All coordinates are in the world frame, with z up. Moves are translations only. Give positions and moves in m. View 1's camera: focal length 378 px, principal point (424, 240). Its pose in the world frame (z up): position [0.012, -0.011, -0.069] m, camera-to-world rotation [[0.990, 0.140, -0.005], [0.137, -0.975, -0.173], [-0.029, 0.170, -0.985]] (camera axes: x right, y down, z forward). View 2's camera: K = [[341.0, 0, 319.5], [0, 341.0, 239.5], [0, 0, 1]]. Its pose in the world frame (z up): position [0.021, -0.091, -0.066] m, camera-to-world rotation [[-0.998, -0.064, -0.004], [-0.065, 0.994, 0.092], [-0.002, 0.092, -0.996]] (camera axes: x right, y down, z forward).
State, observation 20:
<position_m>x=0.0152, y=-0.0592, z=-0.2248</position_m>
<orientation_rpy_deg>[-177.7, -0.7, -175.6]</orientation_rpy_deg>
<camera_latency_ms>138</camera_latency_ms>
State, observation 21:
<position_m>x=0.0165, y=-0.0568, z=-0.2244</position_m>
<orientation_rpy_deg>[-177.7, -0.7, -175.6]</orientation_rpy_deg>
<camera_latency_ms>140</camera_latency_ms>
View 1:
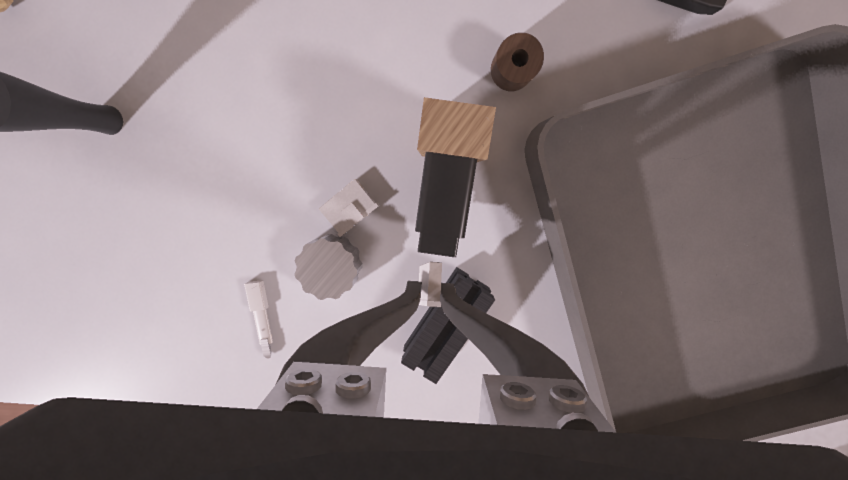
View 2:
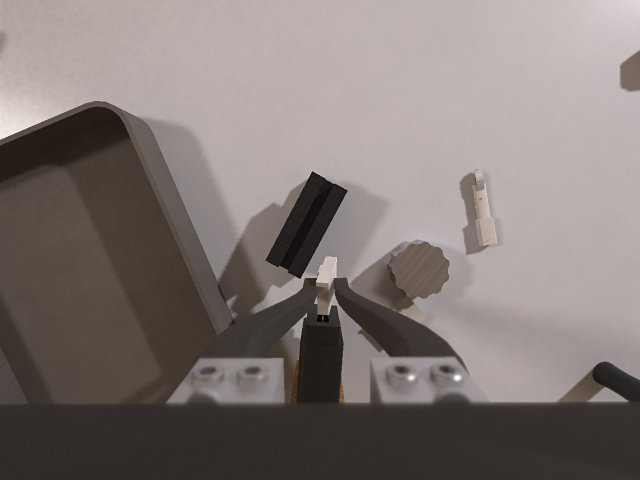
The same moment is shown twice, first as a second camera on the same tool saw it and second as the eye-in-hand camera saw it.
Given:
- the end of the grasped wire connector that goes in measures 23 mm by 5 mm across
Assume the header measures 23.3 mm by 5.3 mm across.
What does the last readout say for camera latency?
140 ms
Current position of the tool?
x=0.0165, y=-0.0568, z=-0.2244
